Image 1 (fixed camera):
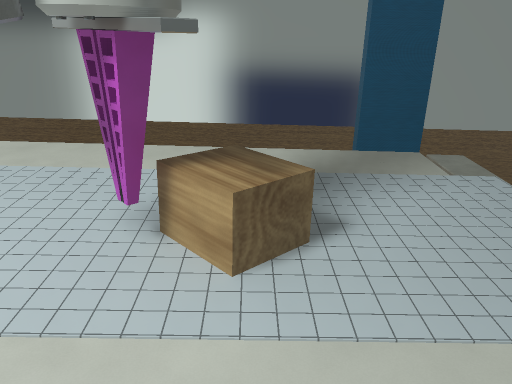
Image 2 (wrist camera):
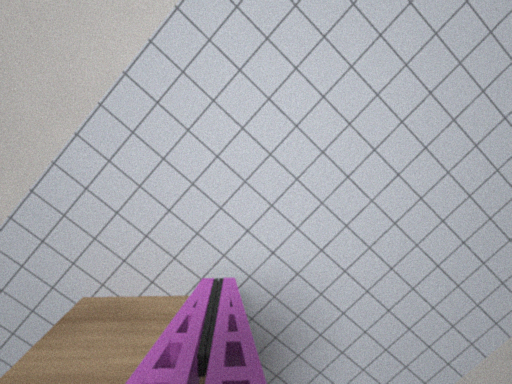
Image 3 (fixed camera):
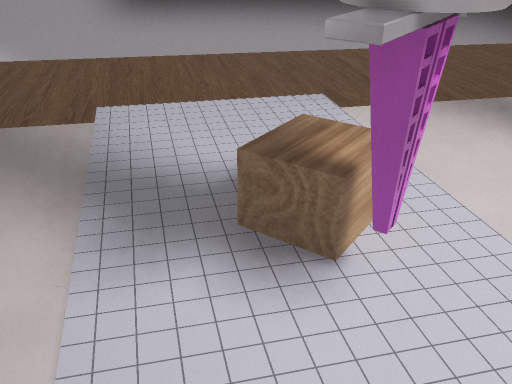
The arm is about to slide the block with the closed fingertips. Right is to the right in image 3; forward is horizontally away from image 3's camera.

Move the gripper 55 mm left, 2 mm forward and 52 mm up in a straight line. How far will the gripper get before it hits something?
All the way
